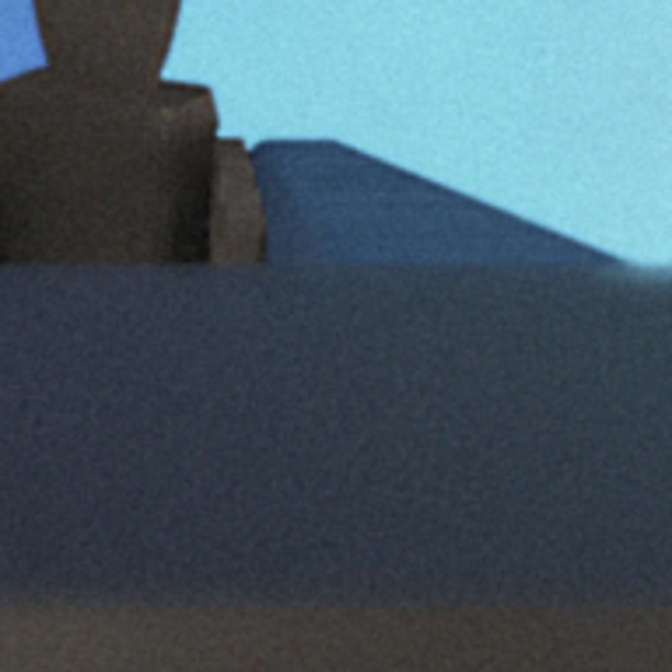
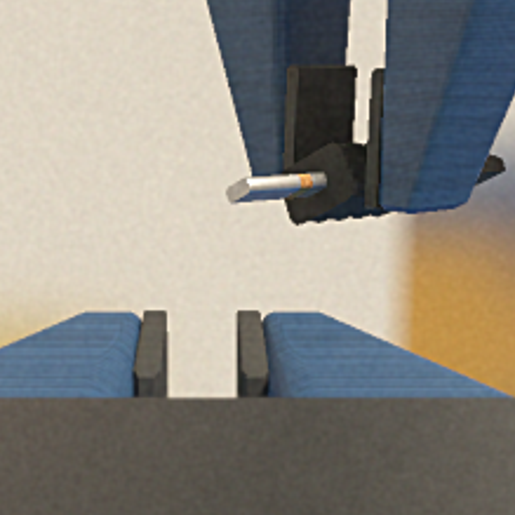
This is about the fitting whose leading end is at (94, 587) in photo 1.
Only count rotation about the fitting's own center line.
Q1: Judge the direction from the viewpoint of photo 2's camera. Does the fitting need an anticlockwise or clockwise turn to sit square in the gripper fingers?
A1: Clockwise
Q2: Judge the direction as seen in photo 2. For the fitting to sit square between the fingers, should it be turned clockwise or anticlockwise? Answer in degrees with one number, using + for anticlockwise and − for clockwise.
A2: -27
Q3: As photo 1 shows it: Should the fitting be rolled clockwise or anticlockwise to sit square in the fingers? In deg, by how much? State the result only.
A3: Anticlockwise, 27 deg
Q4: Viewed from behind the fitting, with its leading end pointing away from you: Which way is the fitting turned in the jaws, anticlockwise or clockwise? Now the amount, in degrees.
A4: Clockwise, 27 deg
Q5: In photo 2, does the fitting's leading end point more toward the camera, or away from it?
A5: Toward
